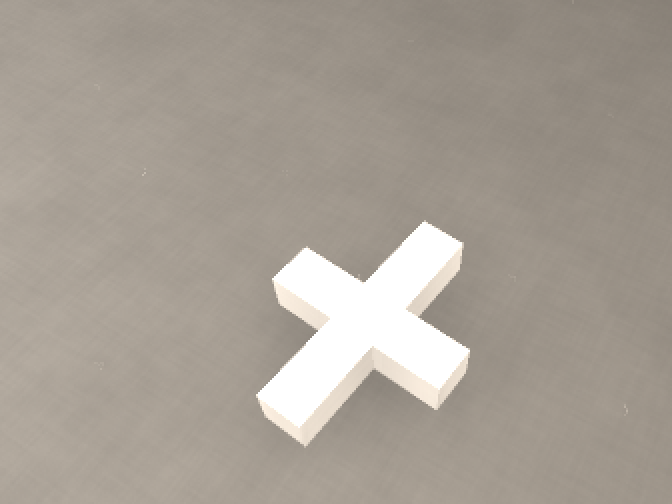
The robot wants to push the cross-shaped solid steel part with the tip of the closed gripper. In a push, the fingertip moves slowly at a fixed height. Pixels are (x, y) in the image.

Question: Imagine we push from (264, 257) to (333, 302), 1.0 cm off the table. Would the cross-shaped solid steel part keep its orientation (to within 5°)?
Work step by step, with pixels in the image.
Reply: In the image, it goes mostly right.
The center of mass is at (369, 325).
The push's line passes through the center of mass.
Pushing right, through the center of mass, slides it with almost no turn.
Answer: Yes
